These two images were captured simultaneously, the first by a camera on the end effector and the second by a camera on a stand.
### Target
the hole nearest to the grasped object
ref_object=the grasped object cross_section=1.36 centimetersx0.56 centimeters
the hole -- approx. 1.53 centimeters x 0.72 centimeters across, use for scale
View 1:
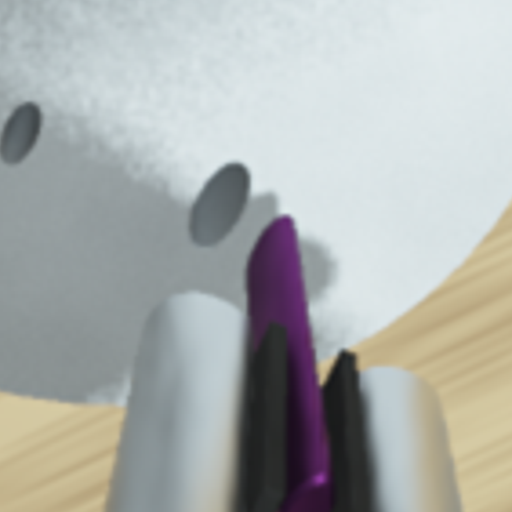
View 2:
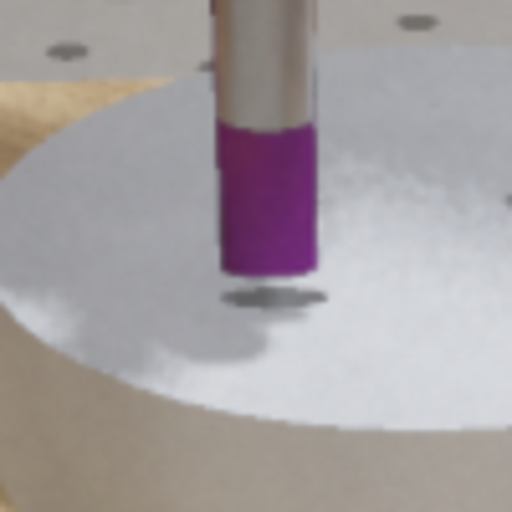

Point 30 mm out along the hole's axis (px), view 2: [267, 96]
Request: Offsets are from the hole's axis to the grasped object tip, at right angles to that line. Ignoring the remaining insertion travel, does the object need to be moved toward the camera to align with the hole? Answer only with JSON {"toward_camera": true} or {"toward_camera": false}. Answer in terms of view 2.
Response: {"toward_camera": false}
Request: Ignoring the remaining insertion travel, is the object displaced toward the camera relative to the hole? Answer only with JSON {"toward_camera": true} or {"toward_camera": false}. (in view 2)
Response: {"toward_camera": true}
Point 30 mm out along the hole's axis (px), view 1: [223, 328]
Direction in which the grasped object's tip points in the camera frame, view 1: [-0.08, -0.32, 0.94]
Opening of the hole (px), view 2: [273, 296]
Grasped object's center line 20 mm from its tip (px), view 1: [279, 335]
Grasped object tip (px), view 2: [269, 272]
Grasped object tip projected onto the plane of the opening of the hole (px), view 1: [267, 223]
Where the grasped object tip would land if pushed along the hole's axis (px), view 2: [271, 320]
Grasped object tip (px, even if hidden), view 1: [270, 251]
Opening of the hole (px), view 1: [219, 206]
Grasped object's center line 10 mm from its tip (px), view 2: [267, 205]
